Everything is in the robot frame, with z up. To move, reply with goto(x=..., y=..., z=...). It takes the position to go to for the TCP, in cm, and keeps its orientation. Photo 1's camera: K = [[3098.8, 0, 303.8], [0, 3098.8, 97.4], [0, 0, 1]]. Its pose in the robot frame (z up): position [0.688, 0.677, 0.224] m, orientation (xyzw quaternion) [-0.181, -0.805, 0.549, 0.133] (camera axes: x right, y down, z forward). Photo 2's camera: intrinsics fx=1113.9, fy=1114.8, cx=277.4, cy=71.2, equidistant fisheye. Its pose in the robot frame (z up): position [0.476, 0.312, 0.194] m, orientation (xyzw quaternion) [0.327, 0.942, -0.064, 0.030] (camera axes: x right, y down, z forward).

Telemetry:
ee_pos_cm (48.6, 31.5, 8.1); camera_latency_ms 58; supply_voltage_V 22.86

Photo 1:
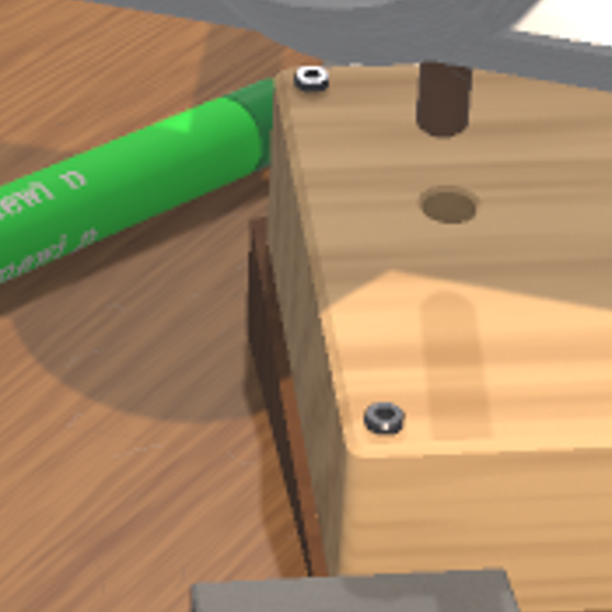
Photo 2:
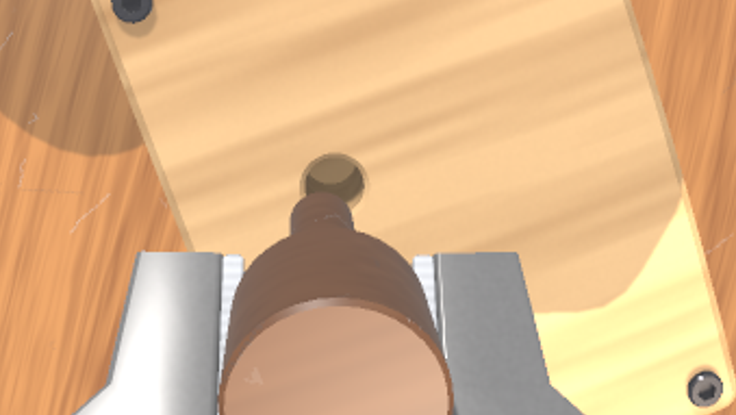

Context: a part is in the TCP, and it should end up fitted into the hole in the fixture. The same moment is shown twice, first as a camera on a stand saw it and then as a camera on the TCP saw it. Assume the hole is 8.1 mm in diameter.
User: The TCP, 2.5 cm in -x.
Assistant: goto(x=46.1, y=31.5, z=8.1)
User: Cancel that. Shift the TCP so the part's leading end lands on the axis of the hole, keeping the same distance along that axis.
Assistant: goto(x=48.4, y=31.6, z=8.1)
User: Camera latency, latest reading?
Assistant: 58 ms
